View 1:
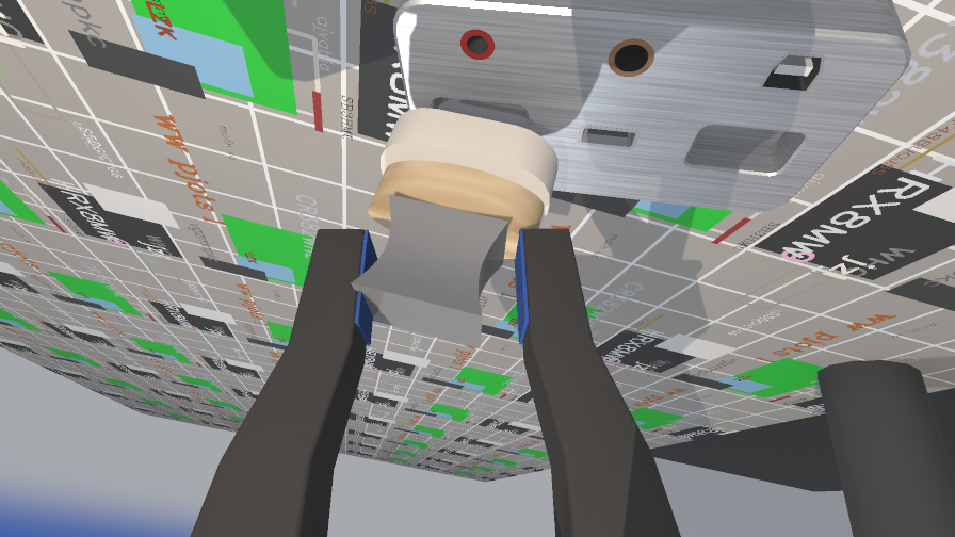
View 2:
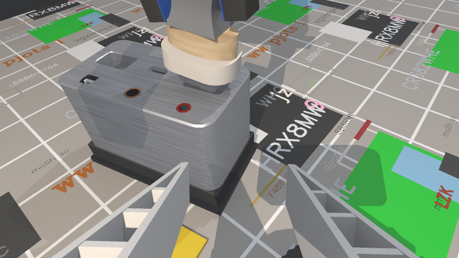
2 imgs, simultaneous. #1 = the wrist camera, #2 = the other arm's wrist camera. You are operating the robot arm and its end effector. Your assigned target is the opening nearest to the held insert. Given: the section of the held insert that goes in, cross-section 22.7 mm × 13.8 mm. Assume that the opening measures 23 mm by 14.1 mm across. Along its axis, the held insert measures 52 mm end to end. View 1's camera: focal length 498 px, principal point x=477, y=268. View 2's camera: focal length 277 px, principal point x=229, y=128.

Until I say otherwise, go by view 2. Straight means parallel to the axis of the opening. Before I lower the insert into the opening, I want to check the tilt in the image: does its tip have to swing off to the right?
Yes
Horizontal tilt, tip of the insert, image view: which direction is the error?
Left
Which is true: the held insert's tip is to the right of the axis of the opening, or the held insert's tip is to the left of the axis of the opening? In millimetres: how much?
1.9 mm left
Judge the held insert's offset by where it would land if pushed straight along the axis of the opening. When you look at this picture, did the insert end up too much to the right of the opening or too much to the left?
left
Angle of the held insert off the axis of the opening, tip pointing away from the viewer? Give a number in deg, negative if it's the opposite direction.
3
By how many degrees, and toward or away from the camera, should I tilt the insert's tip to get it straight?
3 degrees, toward the camera.
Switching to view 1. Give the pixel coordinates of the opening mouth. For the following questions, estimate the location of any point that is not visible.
x=479, y=124
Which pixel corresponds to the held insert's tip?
x=484, y=127
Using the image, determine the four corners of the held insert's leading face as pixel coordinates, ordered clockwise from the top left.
x=441, y=99, x=530, y=117, x=524, y=154, x=444, y=137
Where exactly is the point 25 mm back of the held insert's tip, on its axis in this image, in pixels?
x=457, y=208
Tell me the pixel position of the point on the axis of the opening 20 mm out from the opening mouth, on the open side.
x=466, y=187
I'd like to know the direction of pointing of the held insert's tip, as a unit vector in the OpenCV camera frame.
[0.25, -0.86, 0.45]
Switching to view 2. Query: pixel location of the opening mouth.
x=206, y=82
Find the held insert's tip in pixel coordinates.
x=202, y=79
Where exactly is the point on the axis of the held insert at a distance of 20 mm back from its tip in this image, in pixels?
x=201, y=45
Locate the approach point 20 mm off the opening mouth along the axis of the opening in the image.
x=202, y=48
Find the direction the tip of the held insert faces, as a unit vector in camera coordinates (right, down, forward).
[-0.04, 0.68, 0.73]
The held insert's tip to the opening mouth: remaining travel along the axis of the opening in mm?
2.0 mm
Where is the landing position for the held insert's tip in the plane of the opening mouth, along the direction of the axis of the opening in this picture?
x=203, y=82
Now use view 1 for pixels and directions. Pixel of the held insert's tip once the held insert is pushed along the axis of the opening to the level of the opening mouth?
x=486, y=122
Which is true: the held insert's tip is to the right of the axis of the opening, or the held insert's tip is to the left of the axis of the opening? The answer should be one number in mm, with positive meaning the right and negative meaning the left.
1.5
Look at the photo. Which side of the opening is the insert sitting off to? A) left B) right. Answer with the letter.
B
